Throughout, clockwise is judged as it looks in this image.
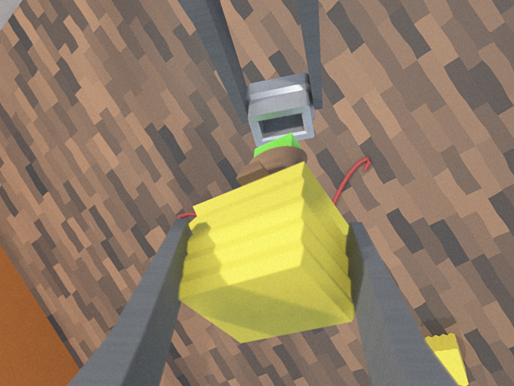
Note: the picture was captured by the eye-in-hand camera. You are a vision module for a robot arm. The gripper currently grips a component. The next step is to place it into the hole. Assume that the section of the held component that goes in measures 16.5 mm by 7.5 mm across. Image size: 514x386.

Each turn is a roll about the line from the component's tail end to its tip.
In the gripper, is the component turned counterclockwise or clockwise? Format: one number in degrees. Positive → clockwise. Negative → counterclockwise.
-32
